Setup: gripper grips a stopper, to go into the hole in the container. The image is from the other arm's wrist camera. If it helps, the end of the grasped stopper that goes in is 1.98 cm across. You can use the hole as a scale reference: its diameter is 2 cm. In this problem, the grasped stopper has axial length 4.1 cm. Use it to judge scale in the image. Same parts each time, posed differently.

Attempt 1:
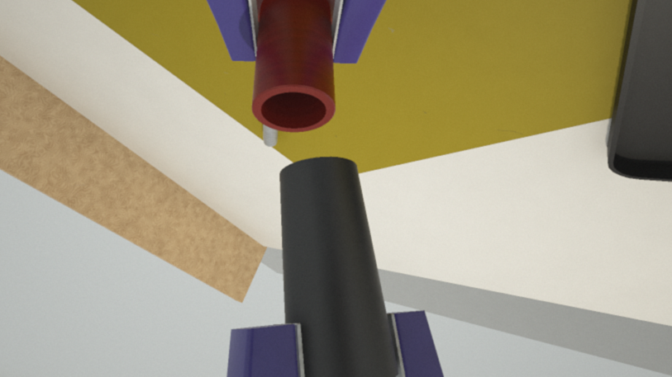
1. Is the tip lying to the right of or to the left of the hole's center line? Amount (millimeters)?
Right, 6.6 mm
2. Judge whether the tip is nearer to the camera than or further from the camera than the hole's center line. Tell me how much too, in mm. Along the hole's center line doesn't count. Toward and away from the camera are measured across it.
Nearer, 13.3 mm
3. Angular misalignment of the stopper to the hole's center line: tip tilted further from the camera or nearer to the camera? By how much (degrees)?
Nearer, 4.0°
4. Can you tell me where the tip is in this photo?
[318, 171]
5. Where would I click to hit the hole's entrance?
[293, 111]
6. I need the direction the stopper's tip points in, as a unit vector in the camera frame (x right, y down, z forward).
[-0.08, -0.90, 0.43]

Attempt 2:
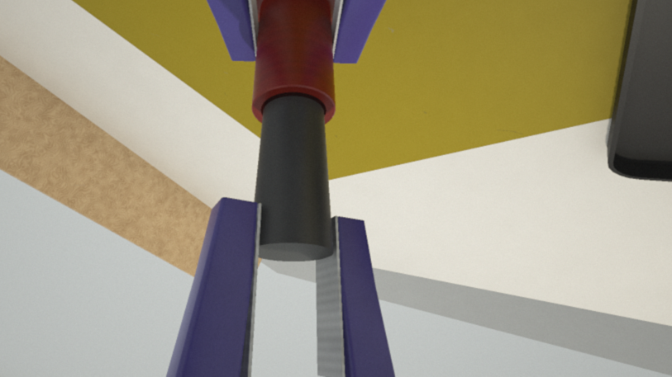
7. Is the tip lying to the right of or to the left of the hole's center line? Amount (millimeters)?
0.0 mm
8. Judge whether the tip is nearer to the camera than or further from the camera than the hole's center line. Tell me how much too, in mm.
0.0 mm
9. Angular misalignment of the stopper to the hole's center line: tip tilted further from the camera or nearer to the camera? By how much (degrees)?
0.0°
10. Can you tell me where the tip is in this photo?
[293, 114]
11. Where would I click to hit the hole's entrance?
[293, 111]
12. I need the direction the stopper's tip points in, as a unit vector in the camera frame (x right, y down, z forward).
[0.01, -0.87, 0.49]

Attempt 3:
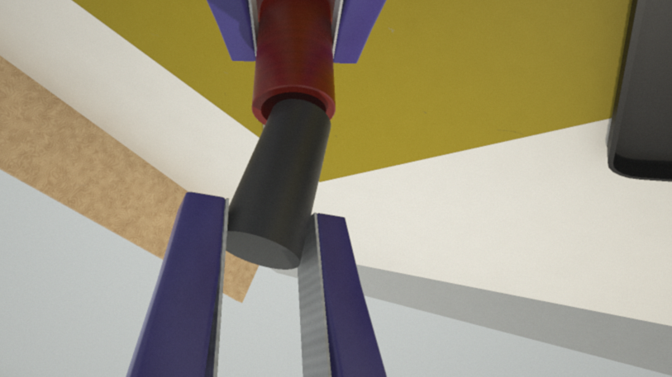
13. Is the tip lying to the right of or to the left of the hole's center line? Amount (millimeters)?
Right, 2.2 mm
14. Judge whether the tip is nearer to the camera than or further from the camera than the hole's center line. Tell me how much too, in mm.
0.0 mm
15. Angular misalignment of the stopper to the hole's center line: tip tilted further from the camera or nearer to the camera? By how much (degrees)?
Further, 7.1°
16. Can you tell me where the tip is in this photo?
[300, 120]
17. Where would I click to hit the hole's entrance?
[293, 111]
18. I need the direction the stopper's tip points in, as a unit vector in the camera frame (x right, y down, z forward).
[0.26, -0.78, 0.58]

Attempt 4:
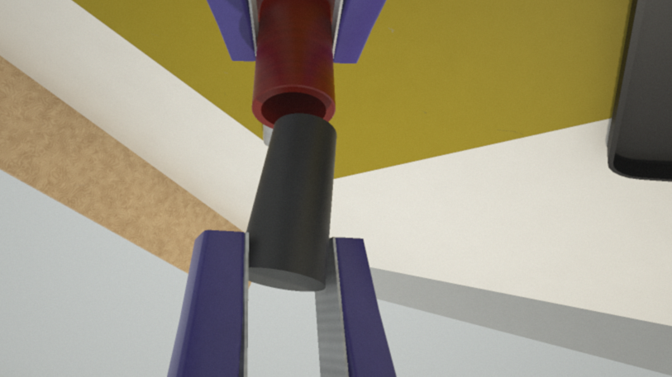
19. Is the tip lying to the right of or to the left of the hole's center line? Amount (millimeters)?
Right, 3.4 mm
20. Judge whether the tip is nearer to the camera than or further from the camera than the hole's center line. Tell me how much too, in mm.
Nearer, 1.5 mm
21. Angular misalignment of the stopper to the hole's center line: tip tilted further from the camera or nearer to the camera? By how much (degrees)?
Further, 3.2°
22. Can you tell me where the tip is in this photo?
[304, 132]
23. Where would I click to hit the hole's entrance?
[293, 111]
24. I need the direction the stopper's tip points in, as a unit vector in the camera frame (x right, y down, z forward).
[0.15, -0.83, 0.53]
